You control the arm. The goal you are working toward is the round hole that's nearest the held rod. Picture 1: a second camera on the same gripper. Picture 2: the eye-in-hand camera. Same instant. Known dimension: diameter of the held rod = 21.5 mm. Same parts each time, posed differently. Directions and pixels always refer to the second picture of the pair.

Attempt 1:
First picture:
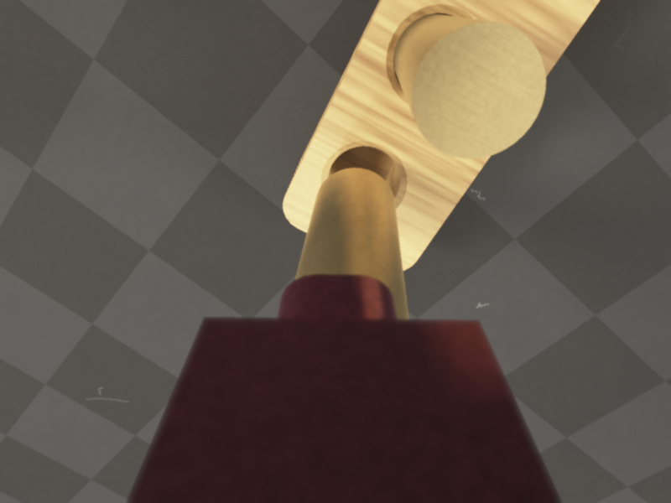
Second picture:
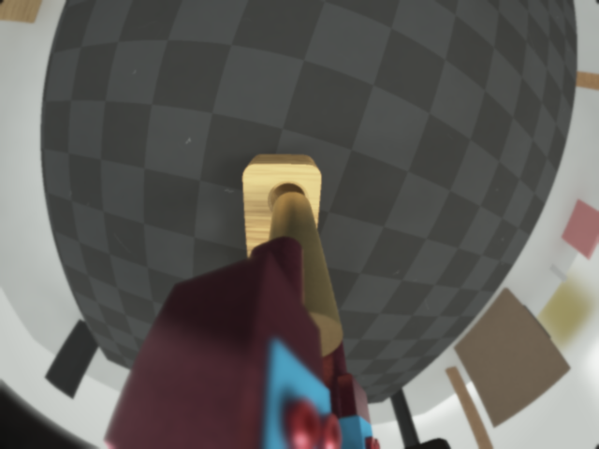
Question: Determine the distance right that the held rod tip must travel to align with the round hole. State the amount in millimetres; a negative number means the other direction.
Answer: -2.0

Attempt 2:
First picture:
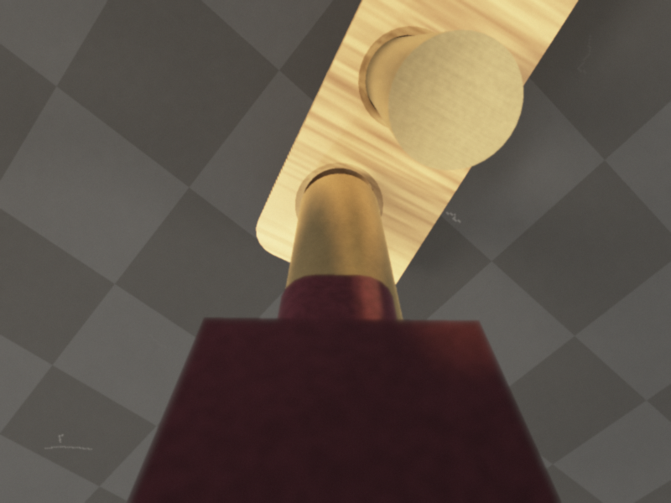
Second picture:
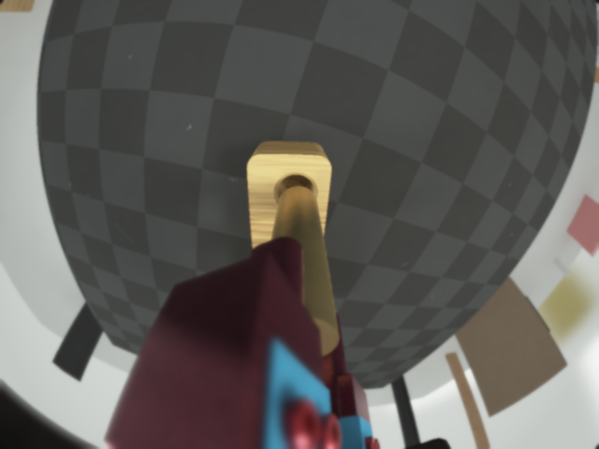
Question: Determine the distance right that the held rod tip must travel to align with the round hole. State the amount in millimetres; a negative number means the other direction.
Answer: -0.9
